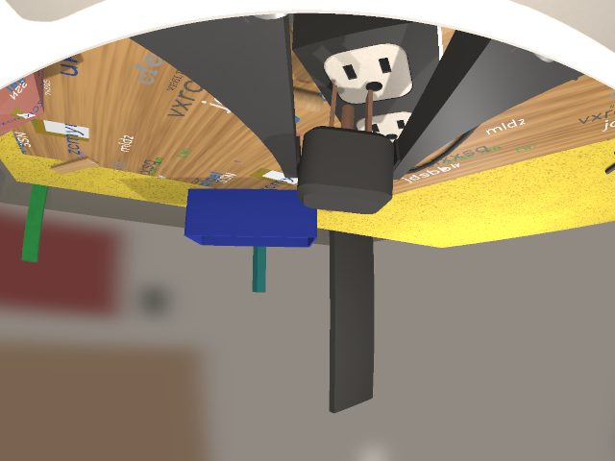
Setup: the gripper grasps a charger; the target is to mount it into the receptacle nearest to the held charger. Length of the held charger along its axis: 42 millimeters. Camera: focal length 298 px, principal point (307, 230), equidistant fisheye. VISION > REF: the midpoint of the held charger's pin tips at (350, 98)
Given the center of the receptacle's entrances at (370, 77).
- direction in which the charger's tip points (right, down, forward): [0.11, -0.98, 0.14]
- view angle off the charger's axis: 56.0°
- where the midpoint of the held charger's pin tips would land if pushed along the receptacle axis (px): (349, 90)
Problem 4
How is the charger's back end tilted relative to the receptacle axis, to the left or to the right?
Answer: left
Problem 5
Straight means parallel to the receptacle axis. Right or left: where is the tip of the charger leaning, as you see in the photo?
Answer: right
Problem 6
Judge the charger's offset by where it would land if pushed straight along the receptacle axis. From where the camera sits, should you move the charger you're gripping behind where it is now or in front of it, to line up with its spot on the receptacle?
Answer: In front
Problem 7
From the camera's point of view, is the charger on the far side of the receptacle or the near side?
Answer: The far side
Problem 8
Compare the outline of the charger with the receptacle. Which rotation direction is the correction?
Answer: Counterclockwise
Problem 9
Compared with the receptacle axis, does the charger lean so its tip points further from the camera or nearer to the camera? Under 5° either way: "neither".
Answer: neither
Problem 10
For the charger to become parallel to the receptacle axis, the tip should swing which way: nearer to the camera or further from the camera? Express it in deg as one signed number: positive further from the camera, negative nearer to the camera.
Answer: 1.2
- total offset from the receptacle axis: 10.9 mm
